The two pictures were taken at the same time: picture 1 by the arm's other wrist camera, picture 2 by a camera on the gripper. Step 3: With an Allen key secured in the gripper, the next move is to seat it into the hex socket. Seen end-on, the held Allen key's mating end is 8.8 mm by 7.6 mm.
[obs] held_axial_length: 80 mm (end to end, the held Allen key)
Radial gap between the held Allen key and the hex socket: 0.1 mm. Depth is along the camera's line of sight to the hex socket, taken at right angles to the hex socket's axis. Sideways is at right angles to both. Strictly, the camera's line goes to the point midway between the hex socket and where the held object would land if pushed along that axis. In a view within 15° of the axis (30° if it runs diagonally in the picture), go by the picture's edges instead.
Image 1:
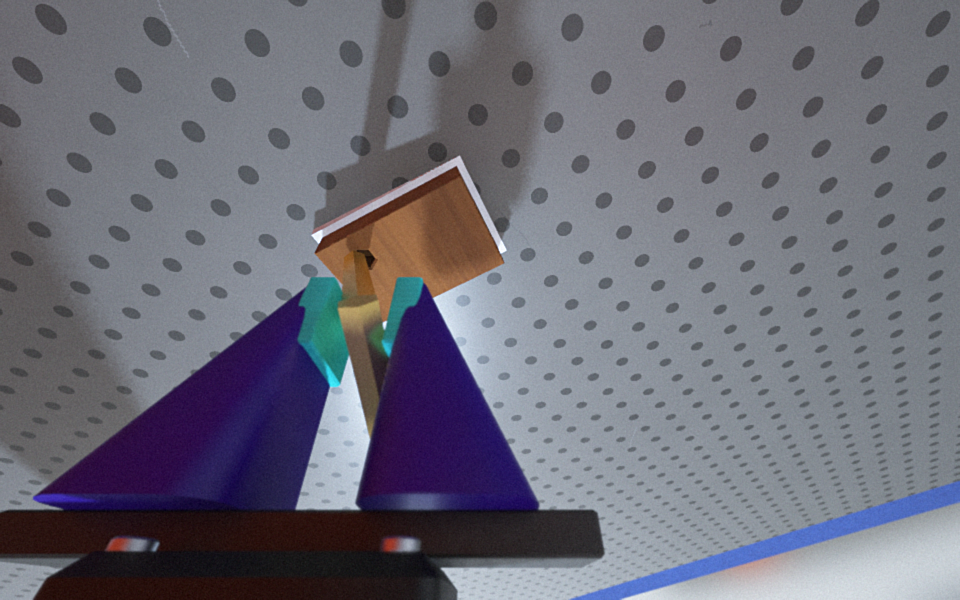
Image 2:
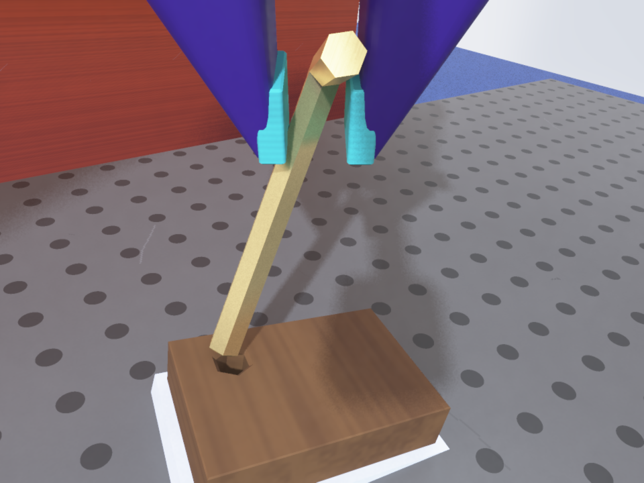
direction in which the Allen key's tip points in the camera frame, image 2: [-0.36, 0.92, 0.18]
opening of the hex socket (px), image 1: [363, 259]
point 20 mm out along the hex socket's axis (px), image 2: [239, 300]
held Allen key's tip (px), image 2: [223, 349]
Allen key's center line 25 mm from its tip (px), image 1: [356, 273]
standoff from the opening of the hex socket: 2 mm
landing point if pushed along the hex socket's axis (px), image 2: [222, 356]
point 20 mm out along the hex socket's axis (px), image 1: [357, 286]
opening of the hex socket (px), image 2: [232, 360]
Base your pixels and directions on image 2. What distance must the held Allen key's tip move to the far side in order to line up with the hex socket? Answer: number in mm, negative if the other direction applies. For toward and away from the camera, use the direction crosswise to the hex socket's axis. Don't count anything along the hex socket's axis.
-1
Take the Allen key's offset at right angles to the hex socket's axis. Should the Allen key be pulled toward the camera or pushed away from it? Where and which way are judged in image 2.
pulled
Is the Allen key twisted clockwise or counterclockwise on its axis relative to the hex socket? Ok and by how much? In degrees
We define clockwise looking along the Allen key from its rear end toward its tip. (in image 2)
clockwise, 24°
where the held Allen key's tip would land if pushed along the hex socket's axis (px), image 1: [356, 257]
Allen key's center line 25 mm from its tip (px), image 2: [255, 263]
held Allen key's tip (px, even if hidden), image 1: [355, 260]
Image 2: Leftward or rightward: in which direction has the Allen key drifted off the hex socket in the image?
Leftward
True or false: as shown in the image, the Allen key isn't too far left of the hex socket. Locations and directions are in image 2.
False
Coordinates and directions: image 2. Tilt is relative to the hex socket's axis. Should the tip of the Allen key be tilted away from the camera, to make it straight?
Yes
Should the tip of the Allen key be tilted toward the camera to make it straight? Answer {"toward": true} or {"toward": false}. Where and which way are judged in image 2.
{"toward": false}
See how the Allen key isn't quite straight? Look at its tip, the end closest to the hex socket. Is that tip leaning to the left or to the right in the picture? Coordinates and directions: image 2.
Left
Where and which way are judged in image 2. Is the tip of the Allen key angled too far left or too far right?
Too far left
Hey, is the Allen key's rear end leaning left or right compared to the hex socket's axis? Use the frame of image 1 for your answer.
right
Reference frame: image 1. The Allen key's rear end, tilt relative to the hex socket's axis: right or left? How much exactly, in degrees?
right, 4°
